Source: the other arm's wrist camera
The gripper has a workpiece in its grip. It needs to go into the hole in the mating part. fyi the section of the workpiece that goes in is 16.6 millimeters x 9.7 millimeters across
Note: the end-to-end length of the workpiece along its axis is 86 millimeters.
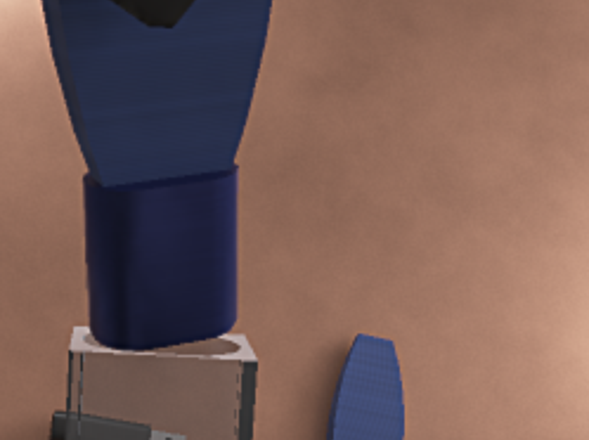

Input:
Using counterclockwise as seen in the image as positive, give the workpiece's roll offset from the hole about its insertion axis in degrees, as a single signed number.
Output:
20

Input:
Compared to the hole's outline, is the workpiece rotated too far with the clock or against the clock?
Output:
against

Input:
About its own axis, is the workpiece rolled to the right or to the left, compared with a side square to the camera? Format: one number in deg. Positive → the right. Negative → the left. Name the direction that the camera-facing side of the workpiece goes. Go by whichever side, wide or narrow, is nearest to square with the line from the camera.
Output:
21

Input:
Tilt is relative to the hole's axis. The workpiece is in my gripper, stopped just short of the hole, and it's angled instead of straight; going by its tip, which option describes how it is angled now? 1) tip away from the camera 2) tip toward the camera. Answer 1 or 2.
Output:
1

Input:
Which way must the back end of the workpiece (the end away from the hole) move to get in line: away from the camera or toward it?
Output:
Away from the camera

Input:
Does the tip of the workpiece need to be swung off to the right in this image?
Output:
No.

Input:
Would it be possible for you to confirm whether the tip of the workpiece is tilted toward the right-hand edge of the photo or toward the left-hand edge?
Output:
It is tilted toward the right-hand edge.

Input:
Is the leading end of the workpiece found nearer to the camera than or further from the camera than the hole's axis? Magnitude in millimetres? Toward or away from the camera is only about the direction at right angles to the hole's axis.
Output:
11.4 mm nearer
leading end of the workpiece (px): [163, 327]
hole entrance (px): [160, 342]
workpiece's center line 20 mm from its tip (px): [160, 151]
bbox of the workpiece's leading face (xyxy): [93, 306, 233, 351]
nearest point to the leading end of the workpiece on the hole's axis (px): [162, 309]
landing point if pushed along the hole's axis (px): [161, 363]
